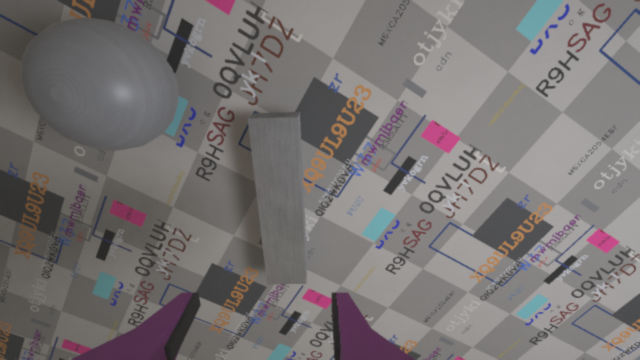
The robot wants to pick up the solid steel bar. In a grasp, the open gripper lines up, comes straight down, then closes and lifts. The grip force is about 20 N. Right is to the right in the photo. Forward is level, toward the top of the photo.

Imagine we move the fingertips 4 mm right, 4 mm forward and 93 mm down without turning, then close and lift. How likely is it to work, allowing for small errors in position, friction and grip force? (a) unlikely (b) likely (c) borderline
b

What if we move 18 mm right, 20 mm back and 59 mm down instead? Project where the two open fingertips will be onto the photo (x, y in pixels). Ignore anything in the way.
(264, 254) and (353, 255)
